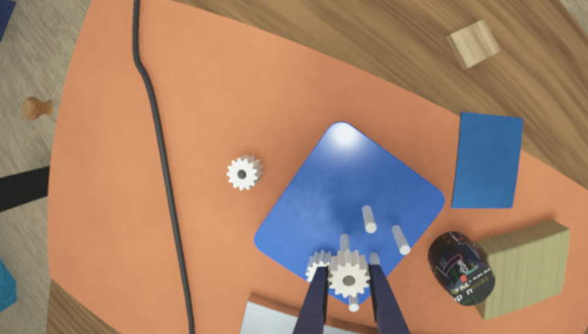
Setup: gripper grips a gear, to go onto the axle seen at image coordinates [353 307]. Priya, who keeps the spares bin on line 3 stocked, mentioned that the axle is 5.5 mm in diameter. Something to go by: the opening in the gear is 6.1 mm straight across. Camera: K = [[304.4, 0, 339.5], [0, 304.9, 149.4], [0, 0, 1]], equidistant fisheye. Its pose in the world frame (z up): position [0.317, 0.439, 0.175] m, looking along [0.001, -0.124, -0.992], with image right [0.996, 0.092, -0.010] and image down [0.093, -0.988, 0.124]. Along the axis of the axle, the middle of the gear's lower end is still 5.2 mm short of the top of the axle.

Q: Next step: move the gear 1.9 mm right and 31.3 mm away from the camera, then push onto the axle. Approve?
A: Yes. It's already straight, so go ahead.

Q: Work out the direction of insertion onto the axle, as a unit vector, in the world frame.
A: [0.00, 0.00, -1.00]

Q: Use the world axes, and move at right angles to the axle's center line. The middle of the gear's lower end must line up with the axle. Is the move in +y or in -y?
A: -y

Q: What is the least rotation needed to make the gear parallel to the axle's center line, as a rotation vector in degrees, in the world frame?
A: [0, 0, 0]

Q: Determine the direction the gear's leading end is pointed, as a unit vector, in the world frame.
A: [0.00, 0.00, -1.00]
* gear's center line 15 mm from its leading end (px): (348, 280)
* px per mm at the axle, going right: 1.8
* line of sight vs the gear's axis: 29 deg
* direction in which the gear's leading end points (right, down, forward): [0.01, -0.12, 0.99]
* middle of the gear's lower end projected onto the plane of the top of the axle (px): (348, 260)
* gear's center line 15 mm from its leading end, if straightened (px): (348, 280)
